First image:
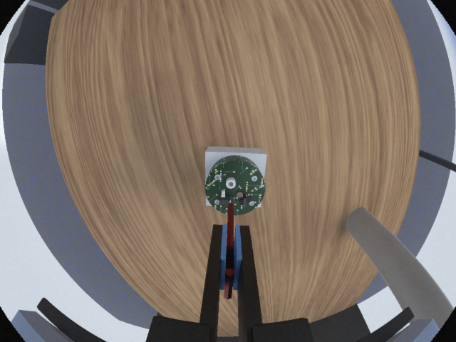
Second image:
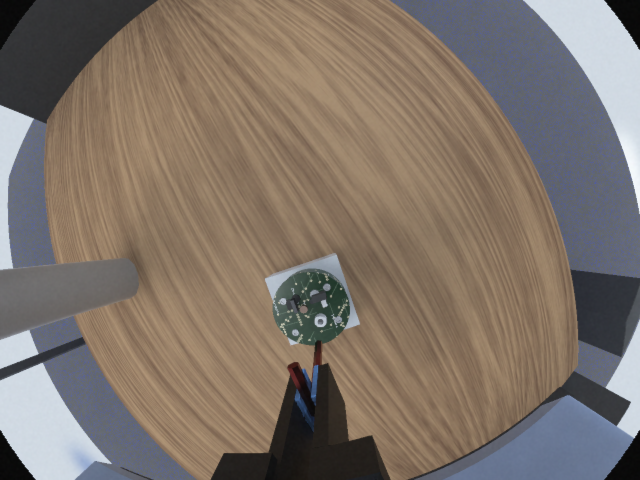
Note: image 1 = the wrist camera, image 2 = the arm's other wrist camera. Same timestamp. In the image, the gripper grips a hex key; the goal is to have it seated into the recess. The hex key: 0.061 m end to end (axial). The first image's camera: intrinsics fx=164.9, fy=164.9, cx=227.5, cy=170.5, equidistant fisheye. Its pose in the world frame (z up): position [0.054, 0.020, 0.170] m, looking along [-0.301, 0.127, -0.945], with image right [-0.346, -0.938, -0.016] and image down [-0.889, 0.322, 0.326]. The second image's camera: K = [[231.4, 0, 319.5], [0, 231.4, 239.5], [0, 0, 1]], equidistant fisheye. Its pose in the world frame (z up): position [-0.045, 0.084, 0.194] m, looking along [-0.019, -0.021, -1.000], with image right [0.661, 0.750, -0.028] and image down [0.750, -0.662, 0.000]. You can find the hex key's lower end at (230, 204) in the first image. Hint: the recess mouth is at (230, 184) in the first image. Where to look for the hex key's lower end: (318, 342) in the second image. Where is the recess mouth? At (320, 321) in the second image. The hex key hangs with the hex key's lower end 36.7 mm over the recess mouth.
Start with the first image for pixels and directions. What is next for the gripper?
It's lined up and straight, so slide it straight in.
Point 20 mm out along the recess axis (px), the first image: (230, 194)
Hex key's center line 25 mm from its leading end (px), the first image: (230, 226)
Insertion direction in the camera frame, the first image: [0.02, -0.33, 0.95]
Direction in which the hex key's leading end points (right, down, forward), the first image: [0.02, -0.32, 0.95]
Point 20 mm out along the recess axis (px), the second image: (319, 332)
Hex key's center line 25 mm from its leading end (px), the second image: (317, 364)
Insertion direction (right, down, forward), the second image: [0.03, 0.00, 1.00]
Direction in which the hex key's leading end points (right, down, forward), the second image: [0.02, 0.00, 1.00]
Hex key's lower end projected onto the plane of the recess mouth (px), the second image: (320, 321)
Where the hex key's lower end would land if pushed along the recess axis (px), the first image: (230, 184)

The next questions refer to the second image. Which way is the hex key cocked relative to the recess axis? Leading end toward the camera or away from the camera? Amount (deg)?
0°
